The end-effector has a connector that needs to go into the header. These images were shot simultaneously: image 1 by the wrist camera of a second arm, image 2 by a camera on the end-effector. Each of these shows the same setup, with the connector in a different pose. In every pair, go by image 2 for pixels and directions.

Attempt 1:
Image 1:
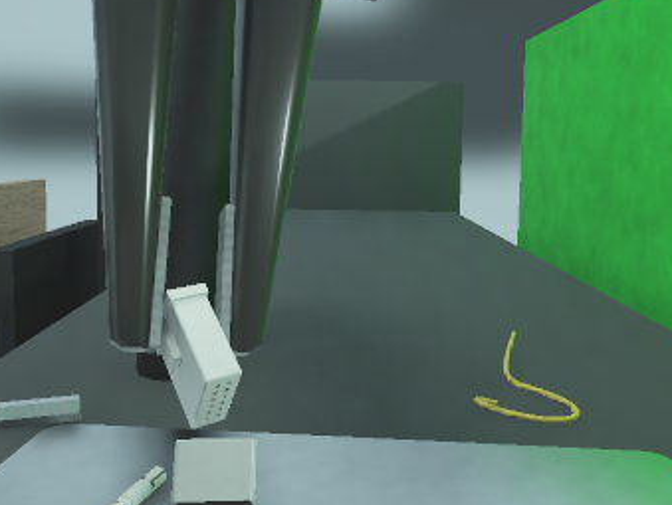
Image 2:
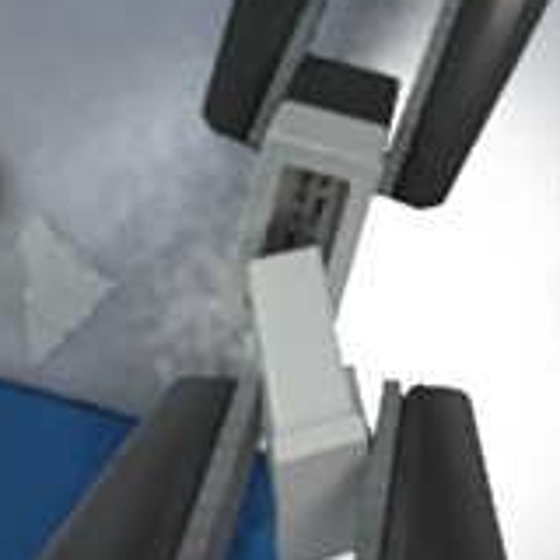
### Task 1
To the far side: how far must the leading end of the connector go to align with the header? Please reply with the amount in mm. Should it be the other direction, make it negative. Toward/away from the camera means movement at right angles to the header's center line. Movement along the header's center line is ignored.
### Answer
-2.1
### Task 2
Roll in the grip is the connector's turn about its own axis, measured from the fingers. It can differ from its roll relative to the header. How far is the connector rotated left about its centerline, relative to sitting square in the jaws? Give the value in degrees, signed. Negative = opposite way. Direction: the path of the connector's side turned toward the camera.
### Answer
-2
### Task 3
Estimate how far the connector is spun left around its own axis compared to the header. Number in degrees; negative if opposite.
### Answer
16
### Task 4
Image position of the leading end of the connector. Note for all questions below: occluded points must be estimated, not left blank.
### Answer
(285, 303)

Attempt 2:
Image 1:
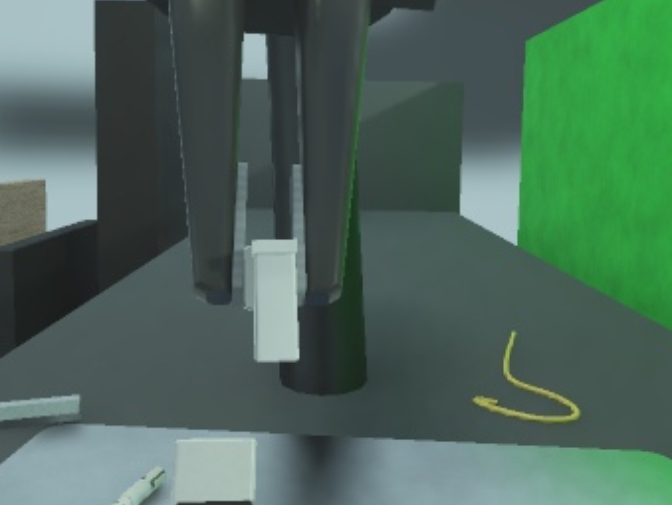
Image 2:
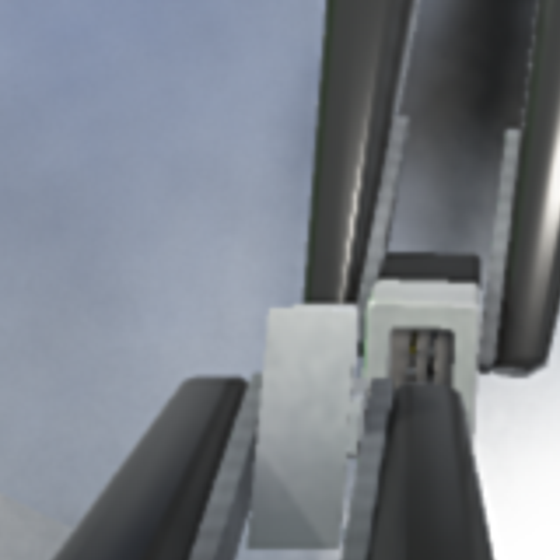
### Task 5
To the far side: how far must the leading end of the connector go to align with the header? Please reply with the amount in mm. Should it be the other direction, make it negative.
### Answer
2.9
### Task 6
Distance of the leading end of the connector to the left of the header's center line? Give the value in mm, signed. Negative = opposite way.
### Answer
9.7
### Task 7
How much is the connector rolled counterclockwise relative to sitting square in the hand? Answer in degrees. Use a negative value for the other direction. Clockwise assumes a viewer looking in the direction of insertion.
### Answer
0
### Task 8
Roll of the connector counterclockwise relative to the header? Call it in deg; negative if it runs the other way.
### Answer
0
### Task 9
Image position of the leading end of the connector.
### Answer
(319, 392)

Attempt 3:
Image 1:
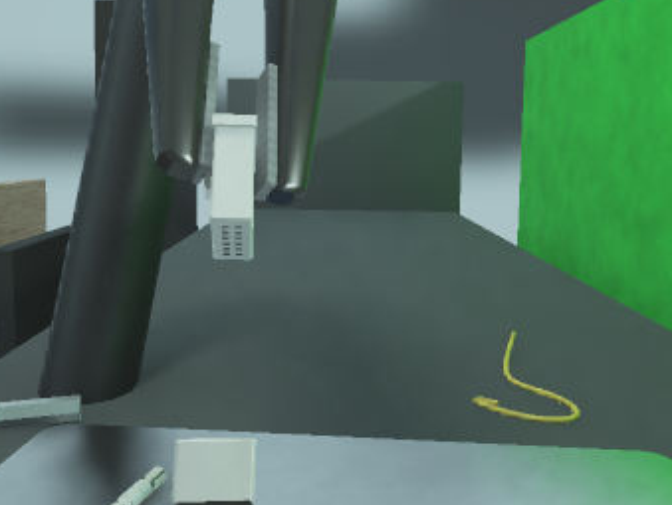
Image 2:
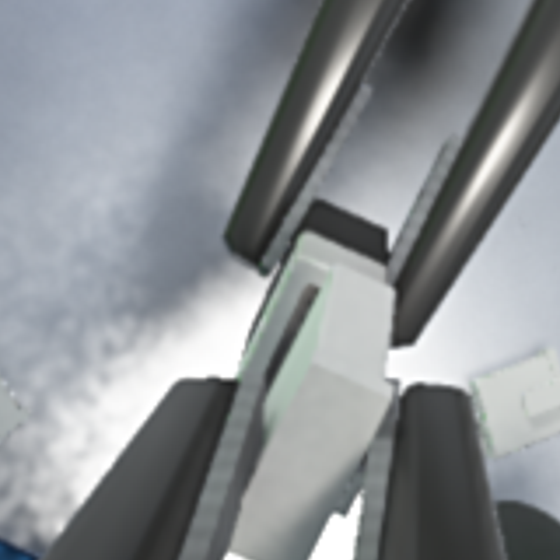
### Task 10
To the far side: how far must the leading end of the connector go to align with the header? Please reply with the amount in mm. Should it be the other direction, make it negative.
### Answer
13.7
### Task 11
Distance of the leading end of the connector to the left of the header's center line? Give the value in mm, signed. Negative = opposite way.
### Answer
-2.5
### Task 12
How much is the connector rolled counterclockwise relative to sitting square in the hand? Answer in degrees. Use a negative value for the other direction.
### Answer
-24
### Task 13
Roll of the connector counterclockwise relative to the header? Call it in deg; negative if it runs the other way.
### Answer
-1
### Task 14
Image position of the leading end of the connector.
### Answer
(330, 345)

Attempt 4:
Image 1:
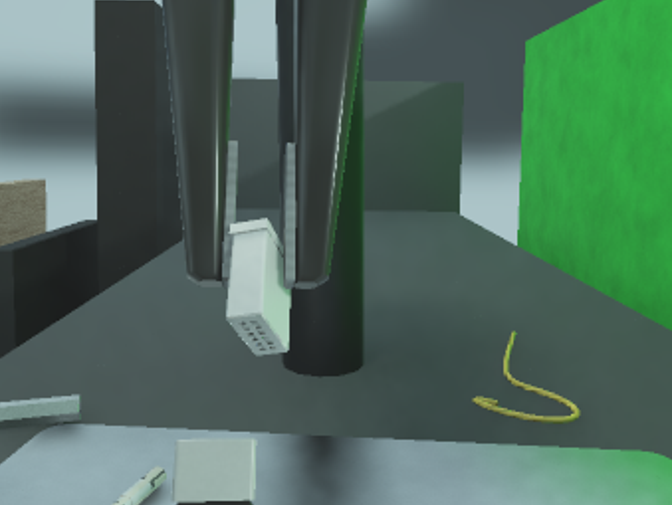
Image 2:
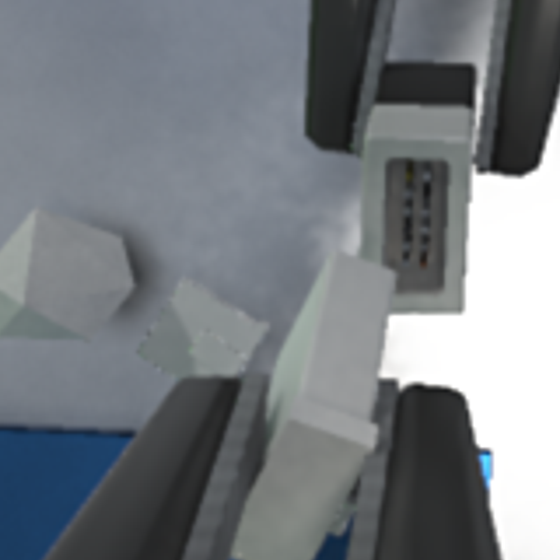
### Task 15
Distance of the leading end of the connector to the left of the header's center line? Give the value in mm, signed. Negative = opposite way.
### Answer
6.0
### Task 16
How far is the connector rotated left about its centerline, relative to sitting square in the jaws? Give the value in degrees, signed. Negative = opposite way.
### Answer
-21
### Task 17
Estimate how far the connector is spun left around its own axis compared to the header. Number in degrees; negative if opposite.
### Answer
-22
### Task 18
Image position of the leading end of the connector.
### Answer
(337, 314)

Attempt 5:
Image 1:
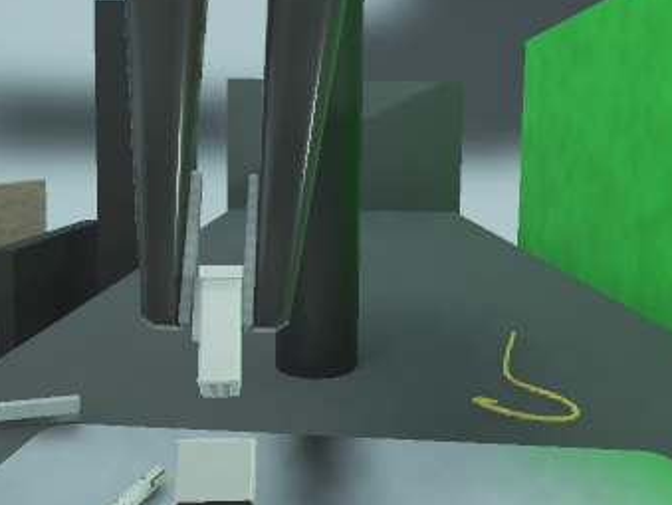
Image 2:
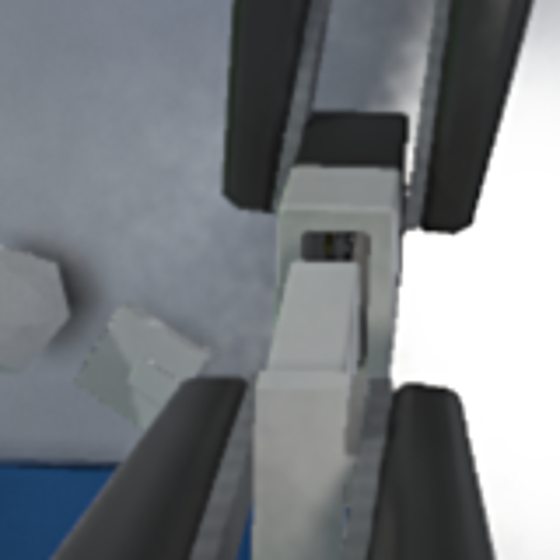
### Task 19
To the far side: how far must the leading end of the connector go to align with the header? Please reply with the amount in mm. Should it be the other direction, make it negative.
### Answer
1.7
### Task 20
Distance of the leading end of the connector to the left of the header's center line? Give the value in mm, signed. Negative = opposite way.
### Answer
0.3
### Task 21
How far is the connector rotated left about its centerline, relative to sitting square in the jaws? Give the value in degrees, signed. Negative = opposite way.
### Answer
0
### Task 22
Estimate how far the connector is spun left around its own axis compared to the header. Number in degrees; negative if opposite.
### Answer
0
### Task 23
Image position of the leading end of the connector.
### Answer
(323, 334)

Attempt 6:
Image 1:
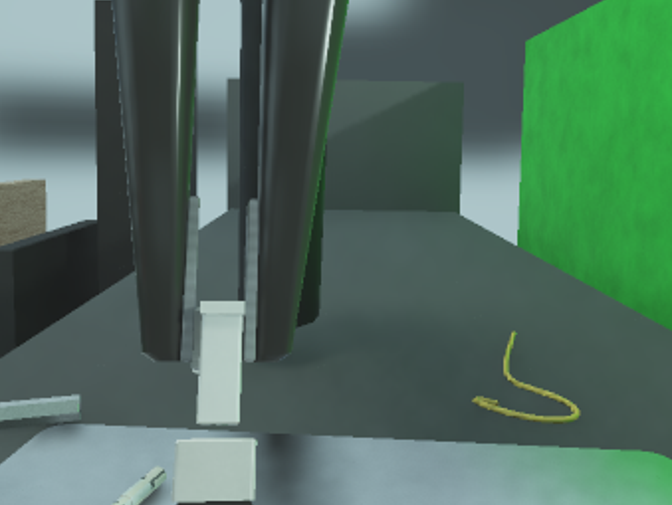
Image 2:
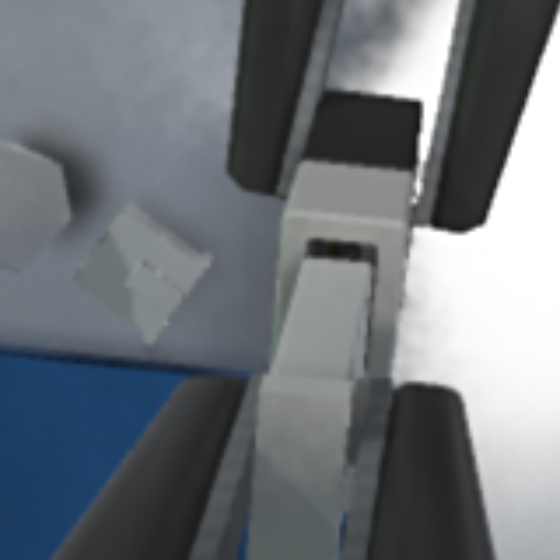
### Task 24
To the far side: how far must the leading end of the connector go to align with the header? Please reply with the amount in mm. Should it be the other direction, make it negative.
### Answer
0.0
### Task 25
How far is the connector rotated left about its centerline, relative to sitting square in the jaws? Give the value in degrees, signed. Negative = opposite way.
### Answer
-3
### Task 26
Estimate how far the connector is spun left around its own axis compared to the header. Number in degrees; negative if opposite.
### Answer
1
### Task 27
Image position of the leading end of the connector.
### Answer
(332, 330)
